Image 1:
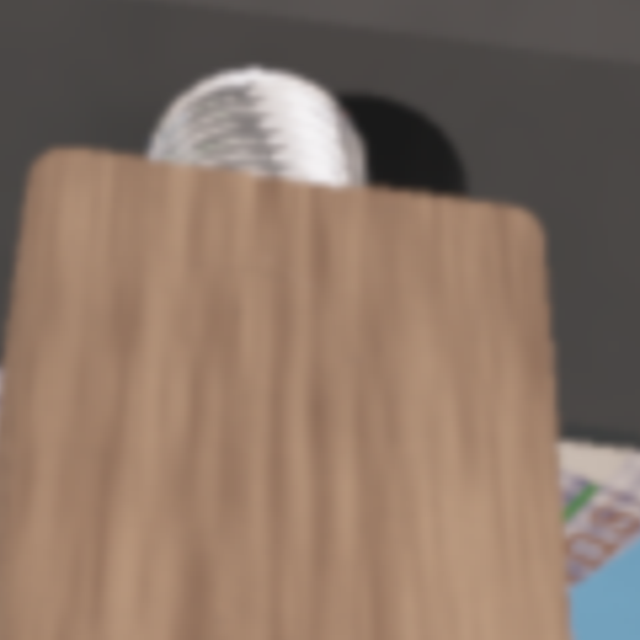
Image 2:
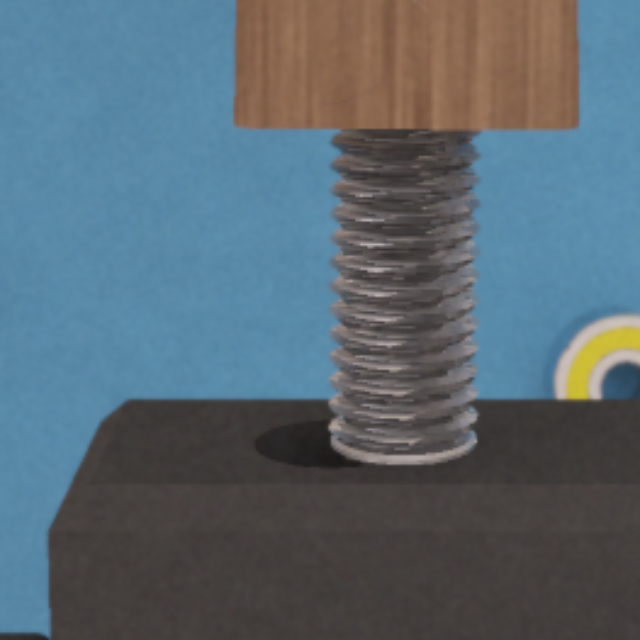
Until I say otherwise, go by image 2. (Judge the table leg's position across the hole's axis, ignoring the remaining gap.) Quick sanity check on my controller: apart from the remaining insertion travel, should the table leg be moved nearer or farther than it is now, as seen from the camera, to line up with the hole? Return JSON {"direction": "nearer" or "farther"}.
{"direction": "farther"}
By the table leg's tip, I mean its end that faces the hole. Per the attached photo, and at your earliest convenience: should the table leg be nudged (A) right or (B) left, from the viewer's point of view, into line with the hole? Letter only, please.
B
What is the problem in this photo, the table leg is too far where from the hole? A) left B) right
B
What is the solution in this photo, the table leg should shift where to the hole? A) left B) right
A
